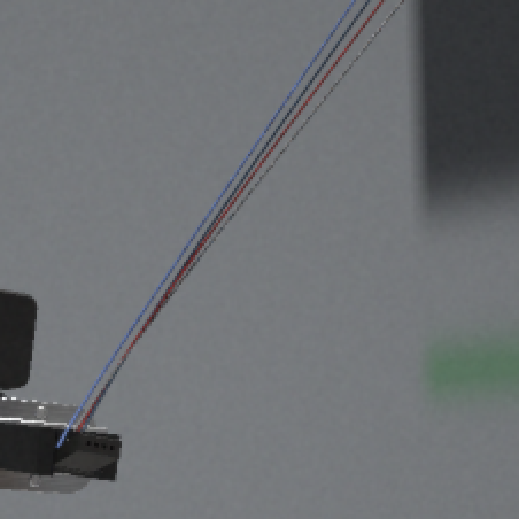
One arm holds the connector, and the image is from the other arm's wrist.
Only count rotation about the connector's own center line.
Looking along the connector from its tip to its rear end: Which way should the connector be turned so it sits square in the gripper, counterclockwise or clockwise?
counterclockwise
